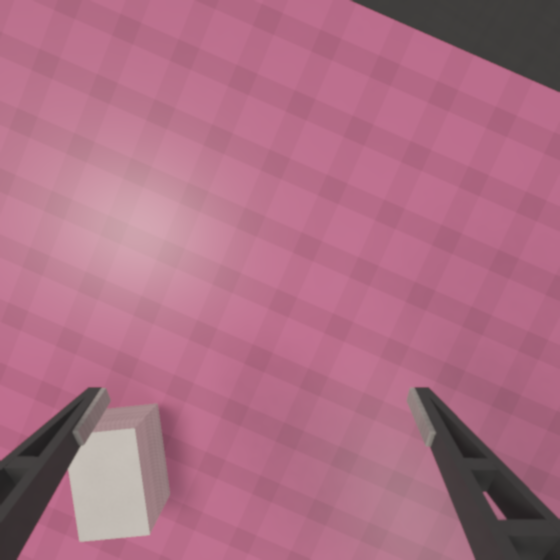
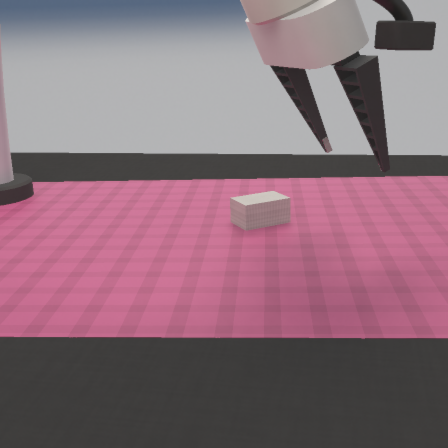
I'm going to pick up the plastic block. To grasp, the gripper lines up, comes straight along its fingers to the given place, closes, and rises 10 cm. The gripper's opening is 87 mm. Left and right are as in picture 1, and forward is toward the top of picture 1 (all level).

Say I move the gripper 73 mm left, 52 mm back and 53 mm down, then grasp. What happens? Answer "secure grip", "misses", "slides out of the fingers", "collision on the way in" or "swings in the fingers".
secure grip

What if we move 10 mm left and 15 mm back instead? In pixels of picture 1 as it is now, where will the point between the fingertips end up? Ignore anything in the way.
(224, 444)

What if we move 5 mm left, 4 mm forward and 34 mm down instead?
(253, 347)

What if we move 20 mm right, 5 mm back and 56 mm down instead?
(309, 356)

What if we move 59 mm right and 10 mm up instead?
(482, 410)
